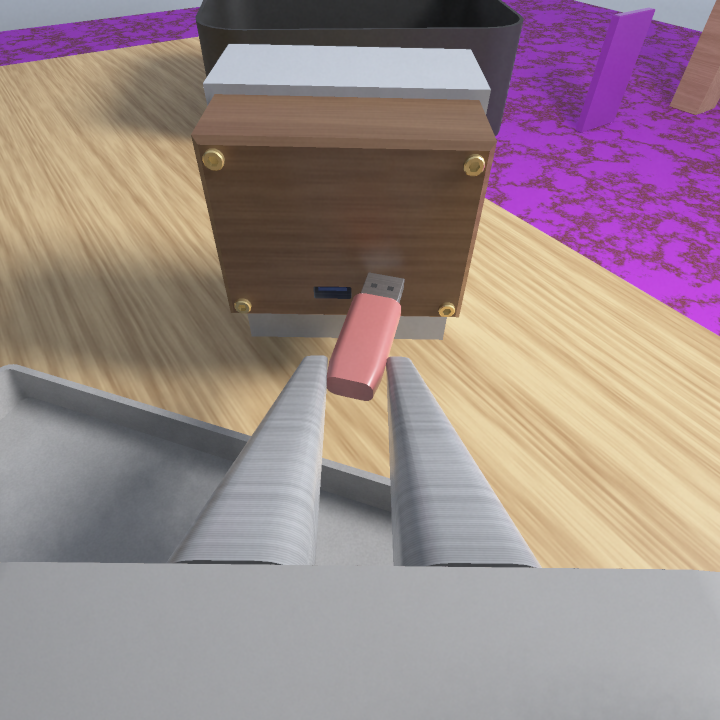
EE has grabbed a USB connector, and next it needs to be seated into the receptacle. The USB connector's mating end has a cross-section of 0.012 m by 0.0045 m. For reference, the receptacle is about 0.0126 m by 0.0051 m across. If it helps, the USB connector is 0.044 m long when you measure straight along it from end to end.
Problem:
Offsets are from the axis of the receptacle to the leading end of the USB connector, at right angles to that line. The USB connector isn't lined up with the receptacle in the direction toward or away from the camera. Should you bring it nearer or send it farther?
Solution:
Farther
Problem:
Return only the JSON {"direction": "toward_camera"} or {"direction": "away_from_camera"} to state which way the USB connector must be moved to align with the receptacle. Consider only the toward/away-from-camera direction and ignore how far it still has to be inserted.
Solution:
{"direction": "away_from_camera"}
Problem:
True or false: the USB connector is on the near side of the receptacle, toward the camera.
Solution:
True
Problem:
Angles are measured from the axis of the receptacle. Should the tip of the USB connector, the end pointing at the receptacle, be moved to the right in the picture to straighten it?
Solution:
No
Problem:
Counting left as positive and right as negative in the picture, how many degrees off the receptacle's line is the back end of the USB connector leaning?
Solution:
14°
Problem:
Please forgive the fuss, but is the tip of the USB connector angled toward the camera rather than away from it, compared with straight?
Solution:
Yes
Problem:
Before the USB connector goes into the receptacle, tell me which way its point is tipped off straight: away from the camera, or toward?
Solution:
Toward
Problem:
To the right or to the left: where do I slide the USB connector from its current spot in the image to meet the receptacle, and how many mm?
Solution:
To the left, 17.5 mm
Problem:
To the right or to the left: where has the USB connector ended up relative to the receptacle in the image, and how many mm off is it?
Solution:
To the right, 17.5 mm
